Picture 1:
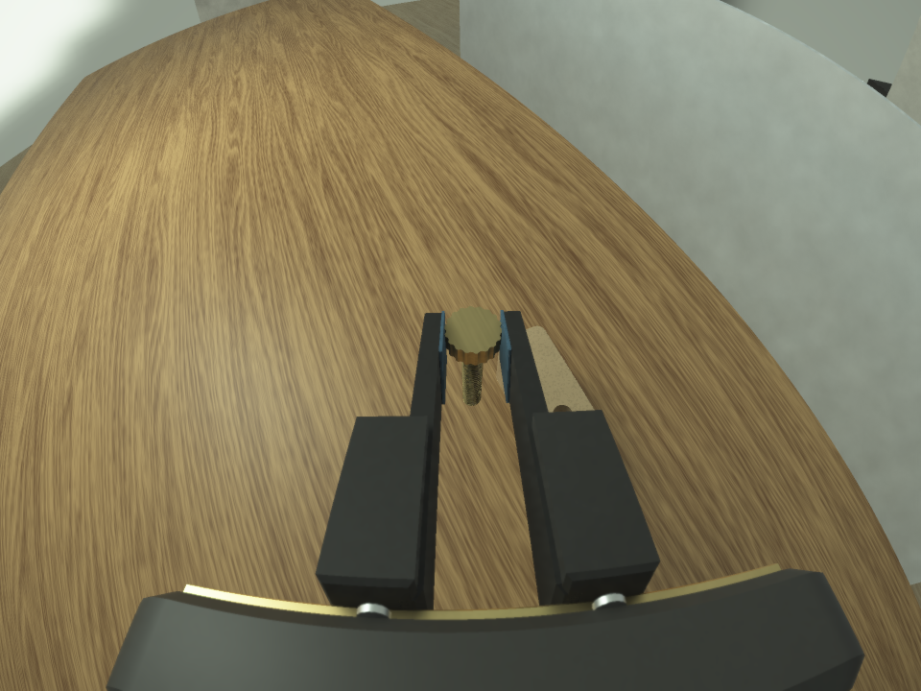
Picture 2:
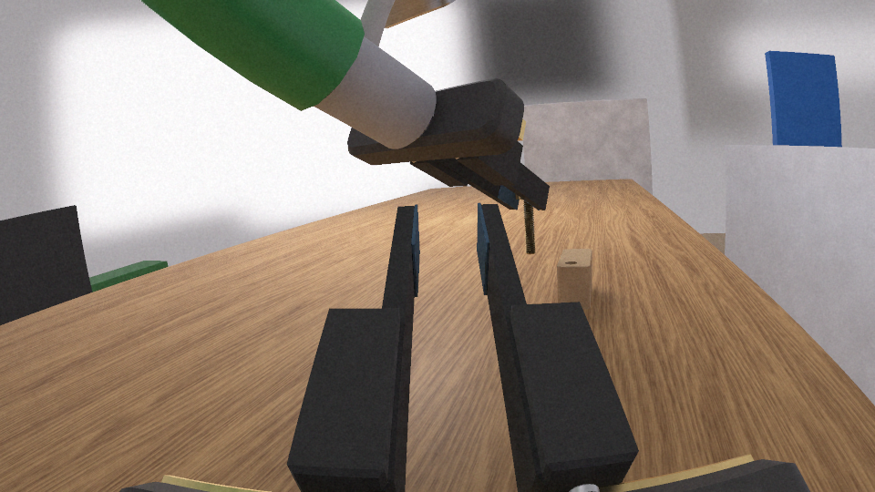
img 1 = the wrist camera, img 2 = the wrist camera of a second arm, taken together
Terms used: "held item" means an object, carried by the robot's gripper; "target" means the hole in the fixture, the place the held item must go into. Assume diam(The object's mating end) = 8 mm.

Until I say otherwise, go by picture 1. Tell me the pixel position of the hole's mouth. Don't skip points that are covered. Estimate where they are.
(562, 413)
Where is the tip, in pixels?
(471, 398)
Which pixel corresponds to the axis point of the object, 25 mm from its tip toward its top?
(472, 368)
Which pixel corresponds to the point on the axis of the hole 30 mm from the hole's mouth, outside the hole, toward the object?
(577, 379)
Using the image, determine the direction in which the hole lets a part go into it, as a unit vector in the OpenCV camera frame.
[0.01, 0.55, 0.84]
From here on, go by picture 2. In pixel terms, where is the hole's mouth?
(571, 262)
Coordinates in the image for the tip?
(530, 253)
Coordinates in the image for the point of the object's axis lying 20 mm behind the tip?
(529, 227)
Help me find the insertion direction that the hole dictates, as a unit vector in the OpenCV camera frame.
[0.09, 0.98, 0.19]
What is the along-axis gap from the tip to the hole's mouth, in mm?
2.4
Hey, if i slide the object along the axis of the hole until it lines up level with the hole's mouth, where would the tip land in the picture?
(530, 256)
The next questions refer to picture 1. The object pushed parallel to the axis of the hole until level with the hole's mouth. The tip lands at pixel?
(471, 400)
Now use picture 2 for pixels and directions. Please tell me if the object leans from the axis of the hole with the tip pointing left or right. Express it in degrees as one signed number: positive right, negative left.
0
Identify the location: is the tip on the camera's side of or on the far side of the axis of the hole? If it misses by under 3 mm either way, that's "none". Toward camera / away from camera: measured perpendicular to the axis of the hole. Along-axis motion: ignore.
far side
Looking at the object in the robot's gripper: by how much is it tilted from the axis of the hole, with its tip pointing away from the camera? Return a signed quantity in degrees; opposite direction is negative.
1
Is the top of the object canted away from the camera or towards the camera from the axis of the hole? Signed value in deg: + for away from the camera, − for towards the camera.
-1
